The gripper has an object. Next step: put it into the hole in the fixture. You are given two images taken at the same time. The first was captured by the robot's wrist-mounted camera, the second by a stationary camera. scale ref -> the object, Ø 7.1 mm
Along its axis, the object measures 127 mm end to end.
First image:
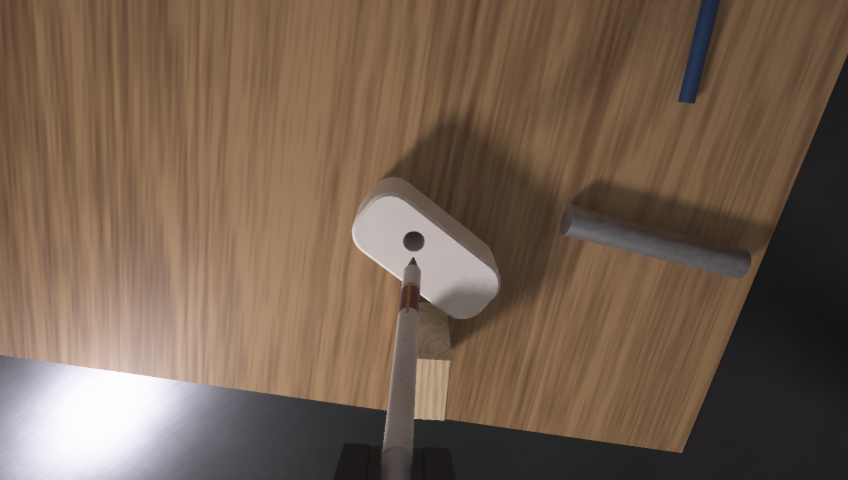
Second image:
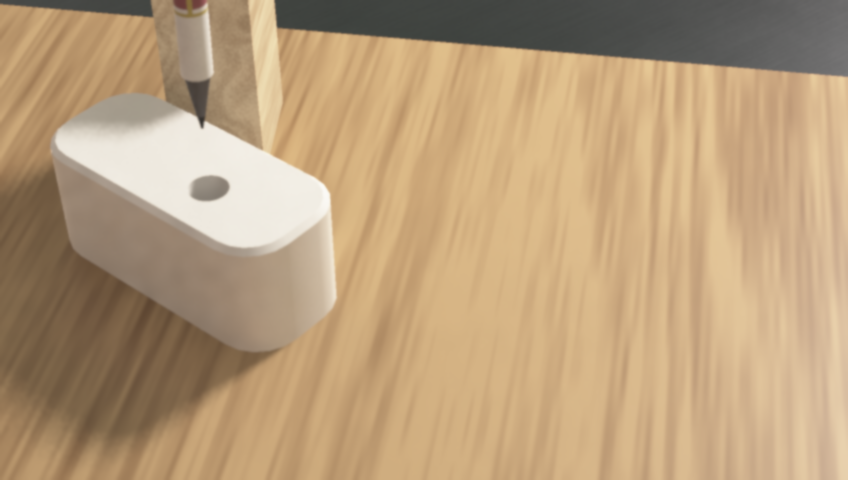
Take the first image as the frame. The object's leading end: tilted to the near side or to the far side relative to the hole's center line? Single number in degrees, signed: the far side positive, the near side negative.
-2

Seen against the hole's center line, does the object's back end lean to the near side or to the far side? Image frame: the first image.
Far side
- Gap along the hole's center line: 0.016 m
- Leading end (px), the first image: (413, 257)
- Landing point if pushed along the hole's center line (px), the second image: (209, 183)
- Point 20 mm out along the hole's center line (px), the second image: (199, 117)

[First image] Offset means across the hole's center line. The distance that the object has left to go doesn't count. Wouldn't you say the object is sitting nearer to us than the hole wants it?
No

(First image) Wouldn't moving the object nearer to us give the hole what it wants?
Yes
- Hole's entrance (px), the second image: (208, 188)
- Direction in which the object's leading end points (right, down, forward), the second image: [-0.01, 0.79, 0.61]
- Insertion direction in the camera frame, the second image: [0.01, 0.76, 0.65]
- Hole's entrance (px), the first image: (413, 241)
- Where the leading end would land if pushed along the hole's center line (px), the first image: (413, 244)

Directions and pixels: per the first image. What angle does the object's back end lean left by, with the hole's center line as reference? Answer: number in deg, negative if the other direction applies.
1

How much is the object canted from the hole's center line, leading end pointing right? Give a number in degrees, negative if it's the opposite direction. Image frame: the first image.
1
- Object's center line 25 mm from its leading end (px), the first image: (411, 284)
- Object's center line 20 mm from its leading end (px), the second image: (194, 51)
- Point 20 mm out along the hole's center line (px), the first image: (413, 257)
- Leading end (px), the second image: (202, 128)

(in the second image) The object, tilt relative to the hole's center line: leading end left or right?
Left
